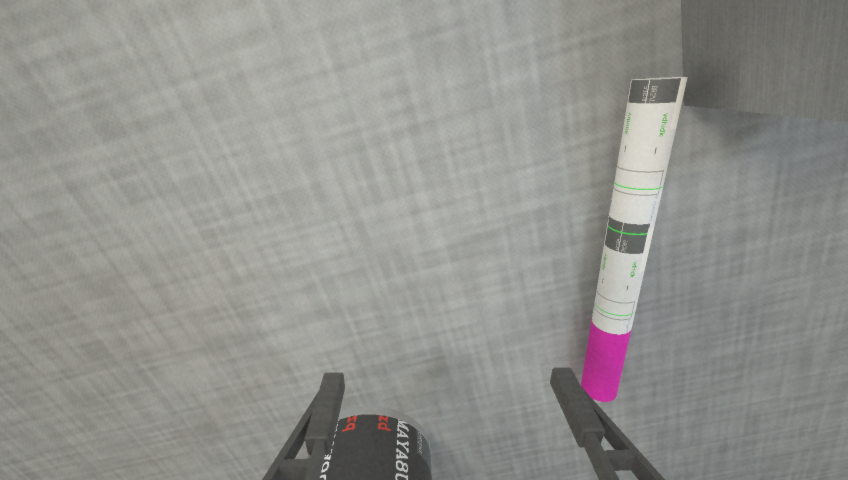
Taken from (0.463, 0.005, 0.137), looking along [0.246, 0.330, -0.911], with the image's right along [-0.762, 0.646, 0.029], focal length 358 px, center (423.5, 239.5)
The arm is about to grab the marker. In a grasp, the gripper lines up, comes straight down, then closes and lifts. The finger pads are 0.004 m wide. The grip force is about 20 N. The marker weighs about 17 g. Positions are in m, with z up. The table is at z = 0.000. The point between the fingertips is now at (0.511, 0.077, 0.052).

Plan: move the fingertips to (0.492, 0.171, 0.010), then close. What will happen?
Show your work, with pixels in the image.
Open fingertips: (524, 402) and (653, 399)
Their height above the table: 0.010 m
Way in: clear.
Between the pads: nothing. They close 0.004 m to the side of it.
Answer: The fingers miss it, and close on air.
